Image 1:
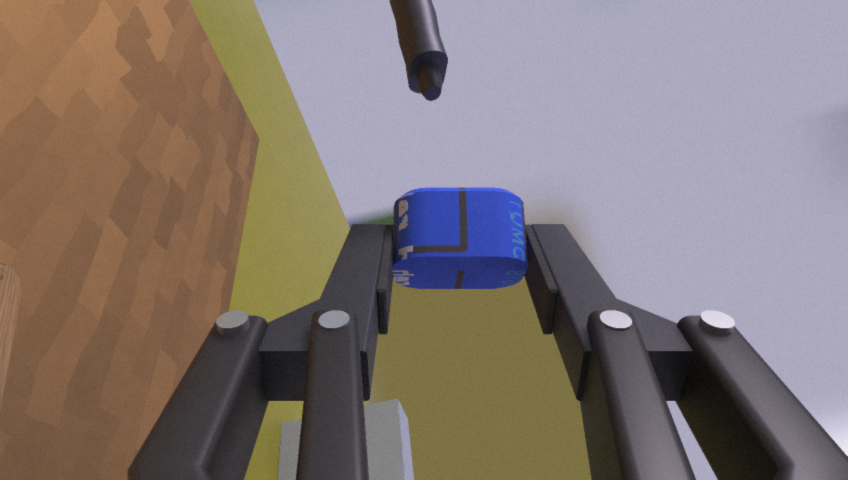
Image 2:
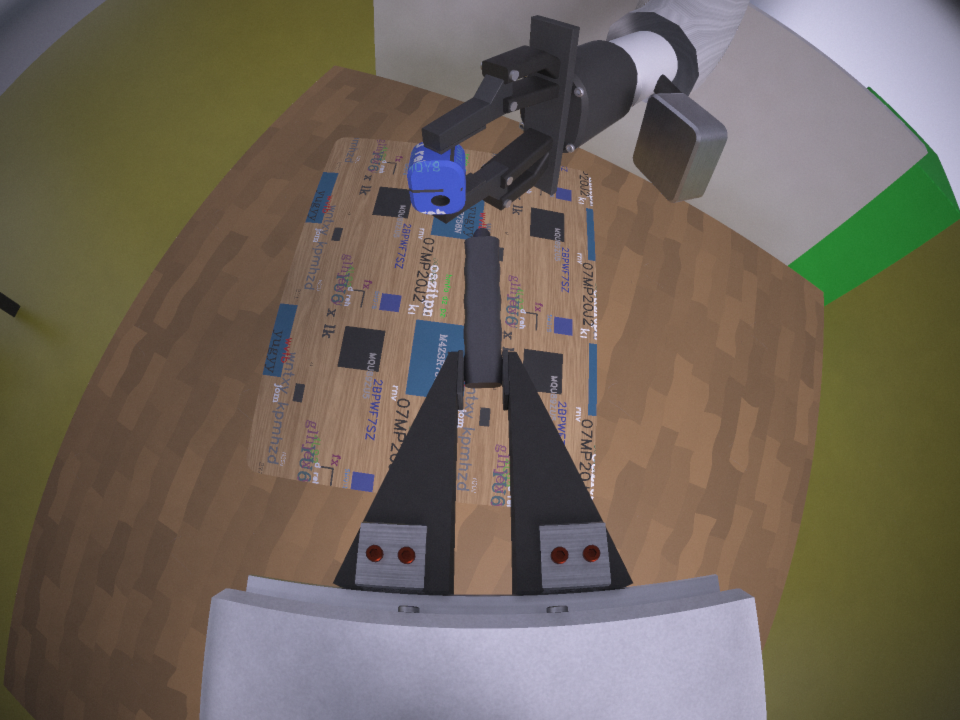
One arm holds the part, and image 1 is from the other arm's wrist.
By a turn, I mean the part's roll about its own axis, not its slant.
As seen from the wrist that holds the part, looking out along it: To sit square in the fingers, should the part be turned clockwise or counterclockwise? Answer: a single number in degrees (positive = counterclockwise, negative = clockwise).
-5.9
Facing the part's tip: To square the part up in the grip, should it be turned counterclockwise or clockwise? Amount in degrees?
Counterclockwise, 5.9°
